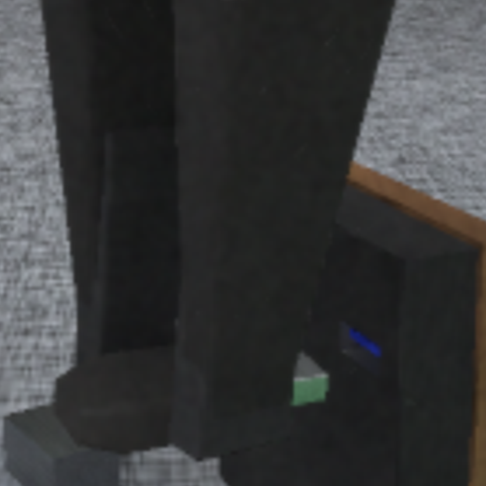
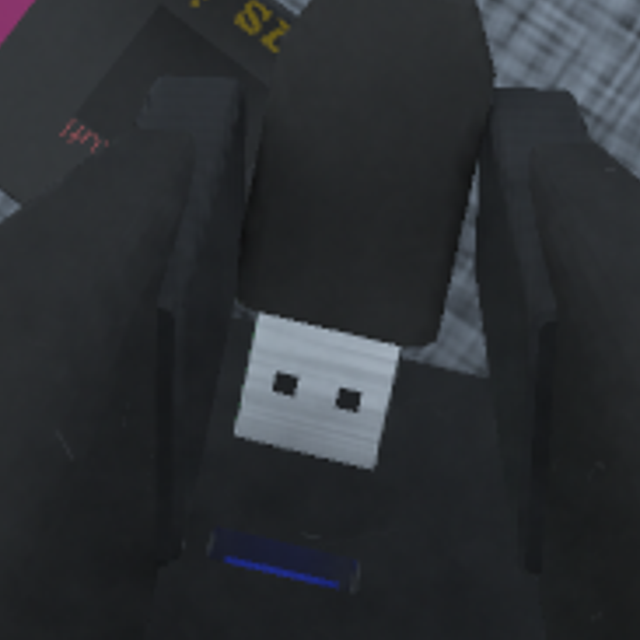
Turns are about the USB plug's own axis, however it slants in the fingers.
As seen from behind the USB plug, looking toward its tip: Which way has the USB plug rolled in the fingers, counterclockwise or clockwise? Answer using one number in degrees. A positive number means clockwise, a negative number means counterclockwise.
+6.2
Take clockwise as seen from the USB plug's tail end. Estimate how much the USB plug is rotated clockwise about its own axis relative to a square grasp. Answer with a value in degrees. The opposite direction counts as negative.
+6.2
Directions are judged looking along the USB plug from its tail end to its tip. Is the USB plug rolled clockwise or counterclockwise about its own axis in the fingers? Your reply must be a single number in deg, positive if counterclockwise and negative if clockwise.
-6.2
